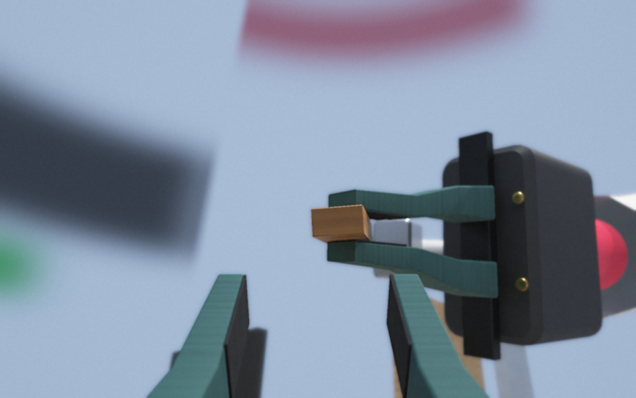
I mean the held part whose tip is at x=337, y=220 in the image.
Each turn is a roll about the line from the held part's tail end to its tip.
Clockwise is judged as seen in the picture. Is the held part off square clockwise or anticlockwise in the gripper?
Anticlockwise
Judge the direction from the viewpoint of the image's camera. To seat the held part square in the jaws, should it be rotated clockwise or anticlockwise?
Clockwise
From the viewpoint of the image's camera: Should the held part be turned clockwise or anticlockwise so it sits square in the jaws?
Clockwise
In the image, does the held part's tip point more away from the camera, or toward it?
Toward
